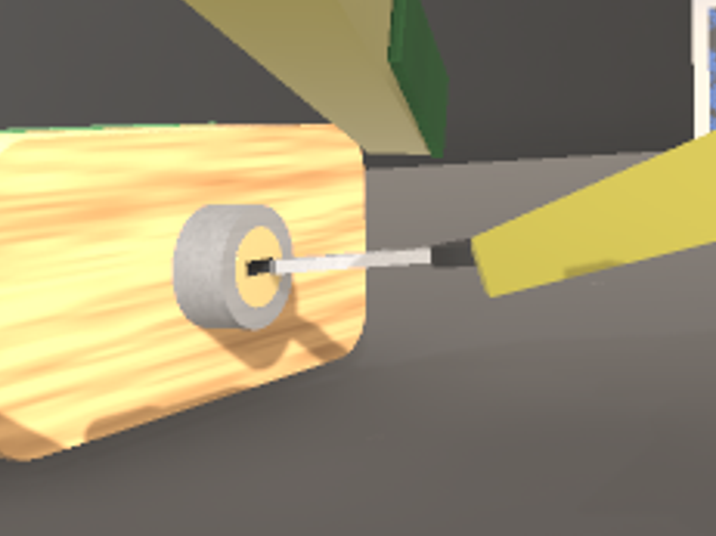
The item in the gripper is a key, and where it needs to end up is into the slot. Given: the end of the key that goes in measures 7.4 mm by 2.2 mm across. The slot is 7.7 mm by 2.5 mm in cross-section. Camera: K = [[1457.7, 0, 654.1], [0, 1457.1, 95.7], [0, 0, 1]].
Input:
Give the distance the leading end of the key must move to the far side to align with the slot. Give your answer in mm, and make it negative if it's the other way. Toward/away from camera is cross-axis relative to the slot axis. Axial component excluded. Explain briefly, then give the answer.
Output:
Tip at (273, 266), slot at (259, 267)
Gap along the axis ≈ 0.2 mm
Pushed straight in, it lands at (272, 266)
Its miss has a component of 12.7 px to the far side
Scale that way ≈ 3.43 px/mm
Offset = 12.7 / 3.43 = 3.7 mm
So: -3.7
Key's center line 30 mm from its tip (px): (431, 254)
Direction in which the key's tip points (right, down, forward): [-0.94, 0.10, 0.32]
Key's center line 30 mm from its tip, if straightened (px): (432, 270)
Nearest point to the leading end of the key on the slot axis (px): (260, 267)
